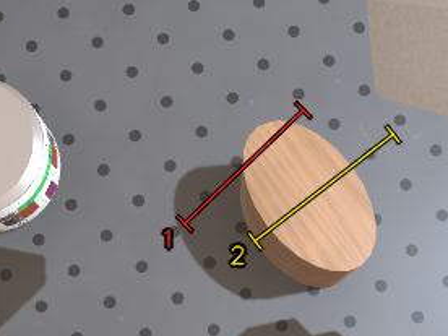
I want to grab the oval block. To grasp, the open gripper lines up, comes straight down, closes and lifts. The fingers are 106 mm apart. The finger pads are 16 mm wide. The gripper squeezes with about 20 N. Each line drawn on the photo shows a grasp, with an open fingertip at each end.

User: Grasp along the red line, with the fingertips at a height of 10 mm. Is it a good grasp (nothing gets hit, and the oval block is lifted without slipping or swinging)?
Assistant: No.
